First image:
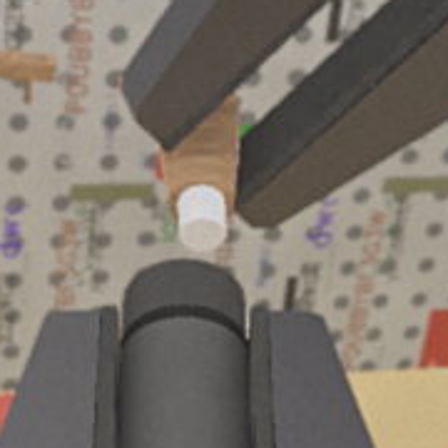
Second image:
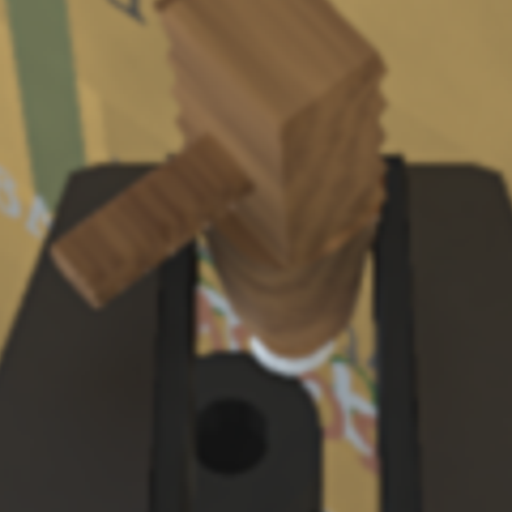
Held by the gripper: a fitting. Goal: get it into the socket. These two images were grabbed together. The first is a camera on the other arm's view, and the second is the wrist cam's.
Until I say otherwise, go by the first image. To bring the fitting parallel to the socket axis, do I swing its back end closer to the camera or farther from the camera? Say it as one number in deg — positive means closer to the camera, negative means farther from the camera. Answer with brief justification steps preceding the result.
Tip at (202, 235)
10 mm back along its center line: (199, 170)
If it were straight, that would be at (202, 170)
The difference has a component of 0.1 px farther from the camera
At about 7.42 px/mm, that's 0.1 / 7.42 = 0.0 mm
Its back end leans asin(0.0 / 10) = 0° that way
So: 0

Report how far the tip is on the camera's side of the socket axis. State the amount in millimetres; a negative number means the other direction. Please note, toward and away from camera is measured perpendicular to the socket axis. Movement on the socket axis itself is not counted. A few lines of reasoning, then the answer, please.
The first image: tip at (202, 235), socket at (184, 303)
The second image: tip at (293, 335), socket at (229, 436)
Let g be the gap along the axis, d the offset away from the first image's camera, and s the offset to the right in the first image
s ≈ 1.8 mm
In the first image it looks 6.7 mm out along the axis: 0.71 g - 0.71 d + 0.01 s = 6.7
In the second image it looks 5.1 mm out along the axis: 0.35 g + 0.52 d - 0.78 s = 5.1
Solving: g = 13.1 mm, d = 3.7 mm
So: -3.7

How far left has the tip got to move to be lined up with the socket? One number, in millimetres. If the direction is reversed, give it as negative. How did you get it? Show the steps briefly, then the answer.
Tip at (202, 235), socket at (184, 303)
Gap along the axis ≈ 13.2 mm
Pushed straight in, it lands at (204, 331)
Its miss has a component of 19.8 px right
Scale that way ≈ 10.85 px/mm
Offset = 19.8 / 10.85 = 1.8 mm
So: 1.8
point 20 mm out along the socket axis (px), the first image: (184, 162)
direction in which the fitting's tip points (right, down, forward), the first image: [0.02, 0.71, -0.70]
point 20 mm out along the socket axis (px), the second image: (215, 304)
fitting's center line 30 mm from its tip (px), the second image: (274, 65)
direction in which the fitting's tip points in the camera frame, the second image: [0.05, 0.43, 0.90]
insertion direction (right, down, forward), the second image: [0.04, 0.41, 0.91]
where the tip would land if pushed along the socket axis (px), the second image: (296, 420)

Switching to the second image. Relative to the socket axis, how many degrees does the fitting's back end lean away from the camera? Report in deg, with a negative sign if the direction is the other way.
1

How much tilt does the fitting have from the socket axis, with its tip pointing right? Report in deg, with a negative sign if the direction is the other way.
1

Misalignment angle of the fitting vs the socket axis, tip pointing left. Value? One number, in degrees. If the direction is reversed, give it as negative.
-1
